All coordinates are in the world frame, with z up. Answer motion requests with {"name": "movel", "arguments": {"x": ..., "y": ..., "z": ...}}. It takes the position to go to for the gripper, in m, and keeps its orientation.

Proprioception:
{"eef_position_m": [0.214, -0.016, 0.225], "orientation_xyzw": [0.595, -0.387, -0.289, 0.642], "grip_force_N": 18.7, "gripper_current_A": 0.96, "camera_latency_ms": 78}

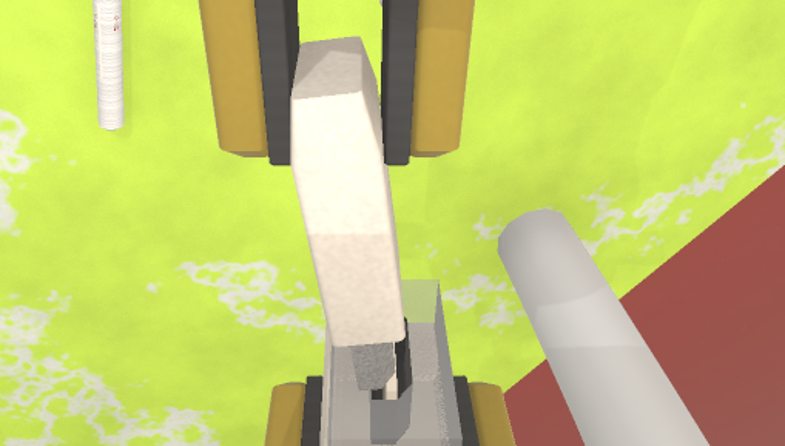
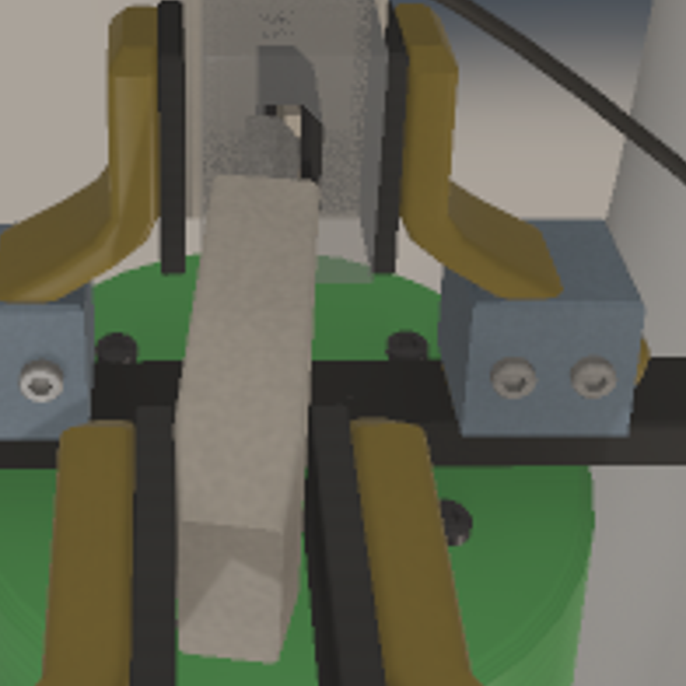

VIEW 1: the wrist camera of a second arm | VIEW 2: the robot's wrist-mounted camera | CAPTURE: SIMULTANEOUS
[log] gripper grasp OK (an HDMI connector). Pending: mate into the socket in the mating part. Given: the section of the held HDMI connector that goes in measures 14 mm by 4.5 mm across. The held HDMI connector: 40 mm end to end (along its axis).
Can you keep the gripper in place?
{"name": "movel", "arguments": {"x": 0.214, "y": -0.016, "z": 0.225}}
